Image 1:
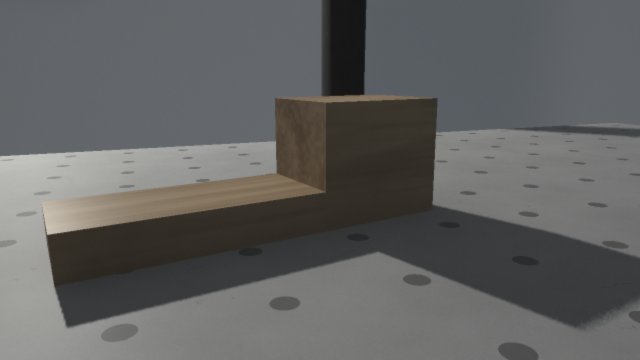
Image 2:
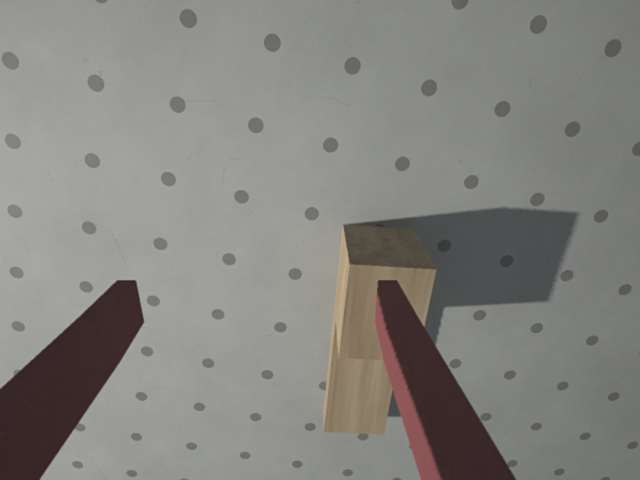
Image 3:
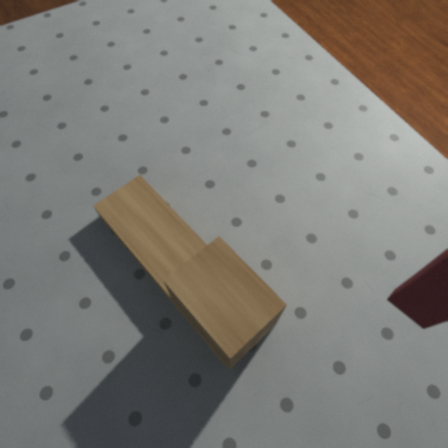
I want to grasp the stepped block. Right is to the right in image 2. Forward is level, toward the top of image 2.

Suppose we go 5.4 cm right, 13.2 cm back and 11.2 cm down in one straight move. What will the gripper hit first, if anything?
Nothing
